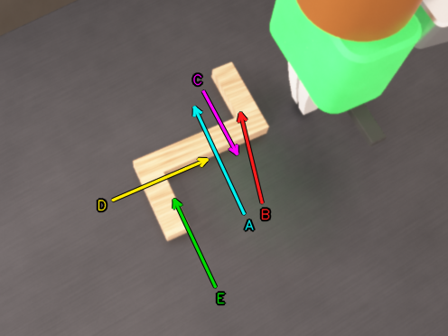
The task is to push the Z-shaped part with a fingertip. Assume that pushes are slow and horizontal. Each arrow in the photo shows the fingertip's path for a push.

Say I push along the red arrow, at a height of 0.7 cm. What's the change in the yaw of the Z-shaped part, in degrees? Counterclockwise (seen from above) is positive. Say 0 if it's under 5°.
22
